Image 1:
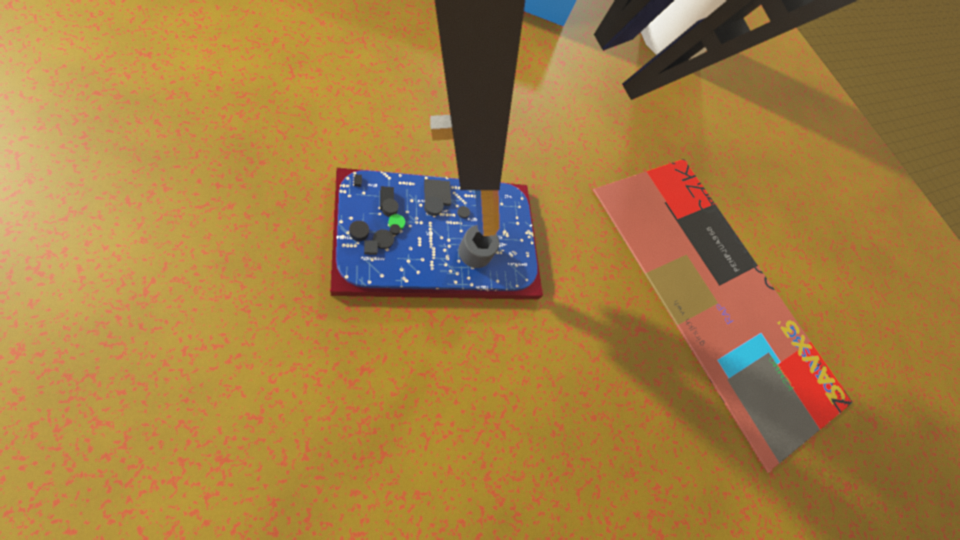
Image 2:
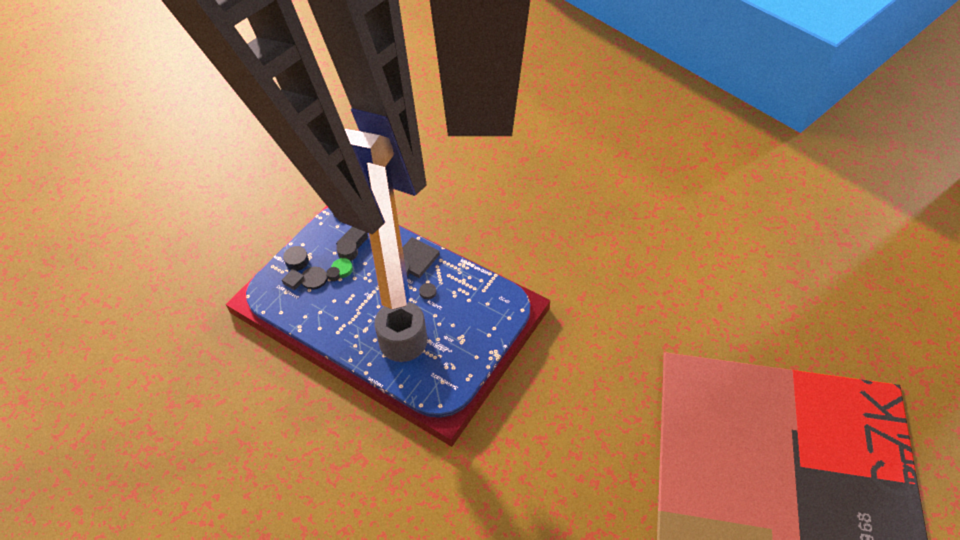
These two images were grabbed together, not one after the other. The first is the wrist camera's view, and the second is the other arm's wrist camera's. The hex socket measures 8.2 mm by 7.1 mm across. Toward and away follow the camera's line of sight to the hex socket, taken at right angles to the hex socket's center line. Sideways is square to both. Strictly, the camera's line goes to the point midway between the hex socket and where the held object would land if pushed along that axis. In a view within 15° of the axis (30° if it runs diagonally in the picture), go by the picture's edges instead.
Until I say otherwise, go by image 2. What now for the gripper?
Swing the grasped hex key's top 25 degrees toward the camera, pivoting on its lower end. Roll it 5 degrees counterclockwise, as seen from its top. Then push it straight in.
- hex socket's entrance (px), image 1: [482, 240]
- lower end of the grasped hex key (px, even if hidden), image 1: [488, 230]
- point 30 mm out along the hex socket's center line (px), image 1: [507, 198]
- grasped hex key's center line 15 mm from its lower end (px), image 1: [487, 198]
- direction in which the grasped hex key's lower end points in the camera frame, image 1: [0.05, 0.65, 0.76]
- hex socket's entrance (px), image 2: [399, 320]
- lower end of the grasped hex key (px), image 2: [396, 302]
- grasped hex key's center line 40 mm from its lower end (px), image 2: [372, 161]
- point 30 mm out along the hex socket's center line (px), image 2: [386, 252]
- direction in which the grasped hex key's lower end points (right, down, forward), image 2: [0.09, 0.88, 0.47]
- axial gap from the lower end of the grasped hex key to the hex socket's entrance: 8.4 mm
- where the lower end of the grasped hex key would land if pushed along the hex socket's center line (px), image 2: [399, 320]
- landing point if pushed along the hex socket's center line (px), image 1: [482, 240]

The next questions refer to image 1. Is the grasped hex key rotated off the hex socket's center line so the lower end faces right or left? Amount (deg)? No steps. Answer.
right, 24 degrees

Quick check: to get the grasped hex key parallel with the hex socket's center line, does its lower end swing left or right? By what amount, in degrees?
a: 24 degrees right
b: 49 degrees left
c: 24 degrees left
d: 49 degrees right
c
